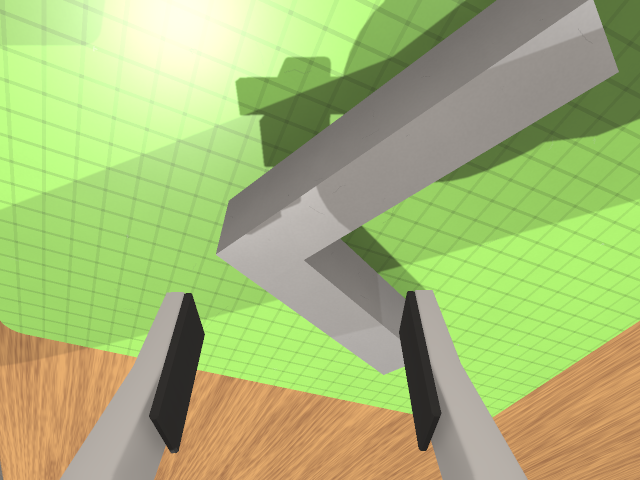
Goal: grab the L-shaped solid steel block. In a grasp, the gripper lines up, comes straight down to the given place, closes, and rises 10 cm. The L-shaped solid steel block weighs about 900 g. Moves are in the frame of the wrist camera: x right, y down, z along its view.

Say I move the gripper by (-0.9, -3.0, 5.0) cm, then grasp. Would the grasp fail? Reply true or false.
false
